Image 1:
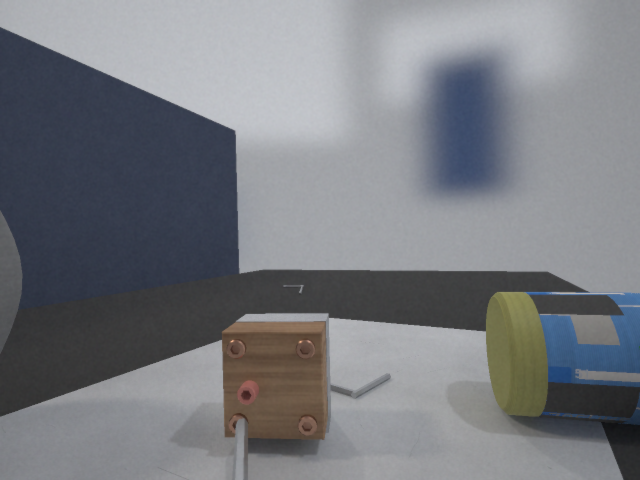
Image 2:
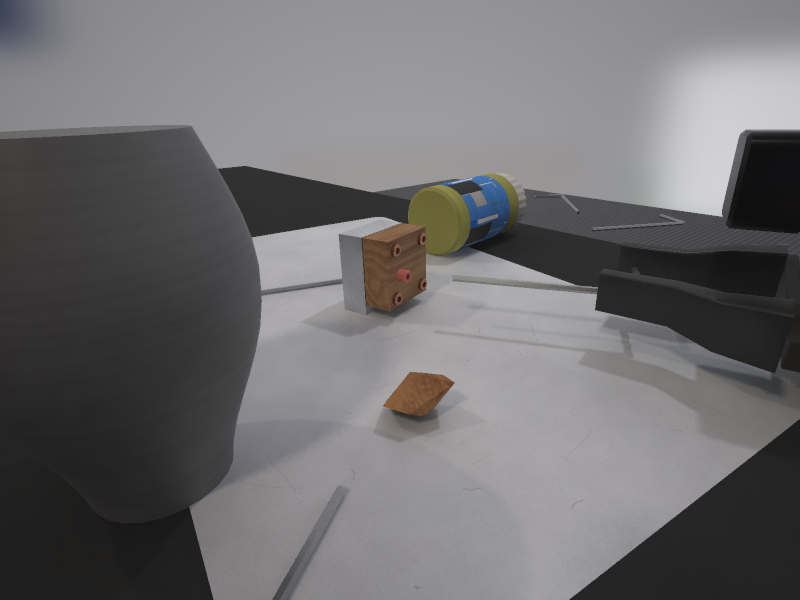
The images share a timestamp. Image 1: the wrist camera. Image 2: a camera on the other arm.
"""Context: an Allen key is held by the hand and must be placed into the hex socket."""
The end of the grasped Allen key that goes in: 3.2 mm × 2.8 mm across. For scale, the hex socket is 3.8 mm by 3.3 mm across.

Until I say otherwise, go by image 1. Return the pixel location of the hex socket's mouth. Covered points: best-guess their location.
[246, 395]
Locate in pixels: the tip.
[242, 423]
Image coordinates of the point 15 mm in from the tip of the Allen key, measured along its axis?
[240, 454]
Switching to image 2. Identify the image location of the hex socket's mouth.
[408, 276]
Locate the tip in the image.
[452, 277]
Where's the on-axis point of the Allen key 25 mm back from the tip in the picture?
[504, 282]
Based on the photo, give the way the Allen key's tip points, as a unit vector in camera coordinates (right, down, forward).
[-0.95, -0.10, 0.31]
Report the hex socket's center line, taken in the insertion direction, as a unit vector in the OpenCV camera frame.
[-0.82, -0.20, 0.54]
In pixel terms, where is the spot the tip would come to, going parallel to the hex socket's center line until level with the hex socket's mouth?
[414, 270]
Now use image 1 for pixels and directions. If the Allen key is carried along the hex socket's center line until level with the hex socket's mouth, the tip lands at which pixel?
[262, 390]
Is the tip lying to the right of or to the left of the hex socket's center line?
right
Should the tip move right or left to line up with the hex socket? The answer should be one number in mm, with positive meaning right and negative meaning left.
-5.6
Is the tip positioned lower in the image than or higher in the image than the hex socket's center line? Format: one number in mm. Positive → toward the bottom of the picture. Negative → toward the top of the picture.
-2.0
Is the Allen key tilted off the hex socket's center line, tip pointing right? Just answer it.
no
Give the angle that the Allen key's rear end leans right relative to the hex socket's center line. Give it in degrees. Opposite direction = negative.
+16
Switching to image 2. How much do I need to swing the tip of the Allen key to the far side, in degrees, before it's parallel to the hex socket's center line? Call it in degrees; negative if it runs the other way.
+15
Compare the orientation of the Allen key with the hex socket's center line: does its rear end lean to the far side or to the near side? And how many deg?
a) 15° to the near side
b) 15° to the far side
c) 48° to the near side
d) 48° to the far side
b
